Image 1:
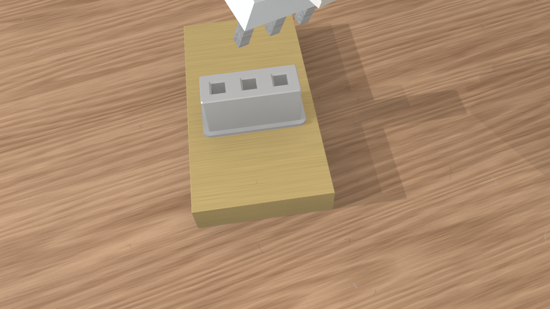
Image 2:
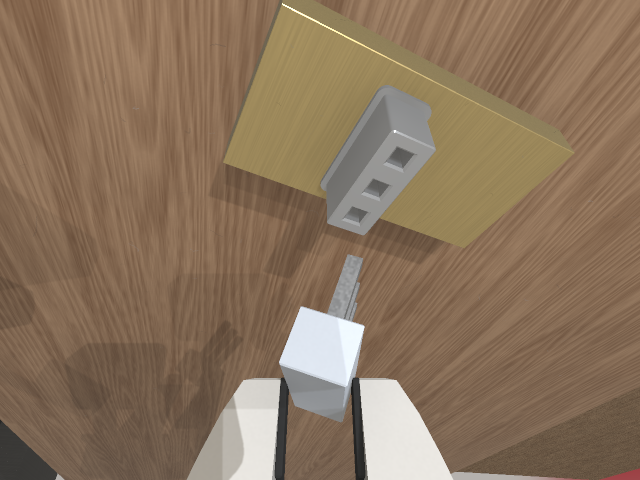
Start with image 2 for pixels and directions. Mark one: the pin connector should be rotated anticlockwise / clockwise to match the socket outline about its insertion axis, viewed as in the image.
clockwise
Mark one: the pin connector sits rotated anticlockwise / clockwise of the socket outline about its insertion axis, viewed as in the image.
anticlockwise
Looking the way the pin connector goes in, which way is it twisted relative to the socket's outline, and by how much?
Counterclockwise, 26°
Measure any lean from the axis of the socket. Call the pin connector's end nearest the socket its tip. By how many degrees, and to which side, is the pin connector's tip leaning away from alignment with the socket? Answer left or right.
20 degrees, right
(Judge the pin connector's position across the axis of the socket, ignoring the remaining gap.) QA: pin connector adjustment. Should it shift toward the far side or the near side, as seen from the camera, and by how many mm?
Near side, 5.2 mm
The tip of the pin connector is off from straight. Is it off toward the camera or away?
toward
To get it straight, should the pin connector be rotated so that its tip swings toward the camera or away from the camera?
Away from the camera
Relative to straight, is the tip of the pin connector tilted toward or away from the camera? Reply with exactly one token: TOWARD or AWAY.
TOWARD
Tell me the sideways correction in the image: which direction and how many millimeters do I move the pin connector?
Right, 8.9 mm
